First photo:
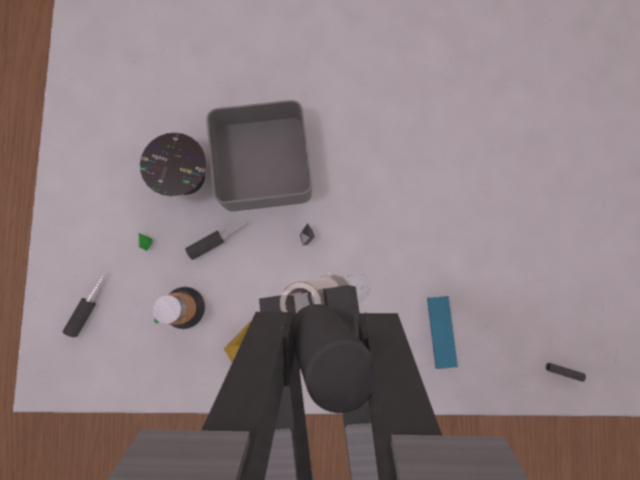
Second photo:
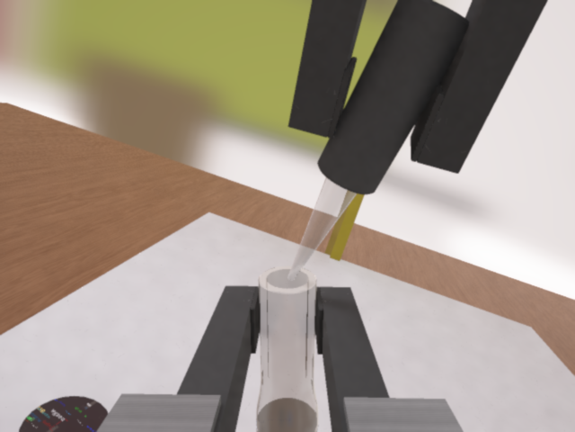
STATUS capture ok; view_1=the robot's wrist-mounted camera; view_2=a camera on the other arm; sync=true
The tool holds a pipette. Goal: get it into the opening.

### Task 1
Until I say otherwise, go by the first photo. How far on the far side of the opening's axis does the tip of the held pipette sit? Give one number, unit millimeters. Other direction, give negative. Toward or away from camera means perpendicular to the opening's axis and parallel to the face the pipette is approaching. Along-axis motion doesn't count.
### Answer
-0.9

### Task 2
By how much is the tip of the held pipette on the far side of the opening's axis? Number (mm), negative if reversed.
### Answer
-0.9

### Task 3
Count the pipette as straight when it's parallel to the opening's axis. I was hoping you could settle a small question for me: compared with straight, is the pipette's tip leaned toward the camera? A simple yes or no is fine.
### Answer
No

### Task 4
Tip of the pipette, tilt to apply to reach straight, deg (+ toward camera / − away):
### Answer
22°

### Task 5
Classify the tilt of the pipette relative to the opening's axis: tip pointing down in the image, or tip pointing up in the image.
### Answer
up

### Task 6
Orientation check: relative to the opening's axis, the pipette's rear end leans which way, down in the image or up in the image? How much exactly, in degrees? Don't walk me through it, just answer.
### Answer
down, 13 deg
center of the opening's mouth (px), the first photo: x=300, y=303
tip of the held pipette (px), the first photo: x=302, y=306
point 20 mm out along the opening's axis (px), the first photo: x=285, y=308
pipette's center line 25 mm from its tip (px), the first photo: x=309, y=318
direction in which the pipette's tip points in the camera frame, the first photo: [-0.16, -0.05, 0.99]
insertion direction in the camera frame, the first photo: [0.27, 0.05, 0.96]
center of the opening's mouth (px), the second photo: x=287, y=278
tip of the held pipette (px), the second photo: x=290, y=278
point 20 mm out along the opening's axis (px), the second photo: x=287, y=226
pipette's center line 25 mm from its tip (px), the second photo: x=320, y=223
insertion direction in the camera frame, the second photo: [0.00, 0.95, 0.31]
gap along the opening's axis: 0.6 mm
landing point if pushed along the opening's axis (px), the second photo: x=290, y=280
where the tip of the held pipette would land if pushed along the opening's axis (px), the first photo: x=302, y=306

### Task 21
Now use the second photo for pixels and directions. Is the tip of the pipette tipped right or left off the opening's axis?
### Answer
left

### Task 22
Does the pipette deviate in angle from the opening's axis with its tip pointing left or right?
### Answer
left

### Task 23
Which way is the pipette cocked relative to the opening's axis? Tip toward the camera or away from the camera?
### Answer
away

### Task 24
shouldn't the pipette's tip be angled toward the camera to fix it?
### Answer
yes
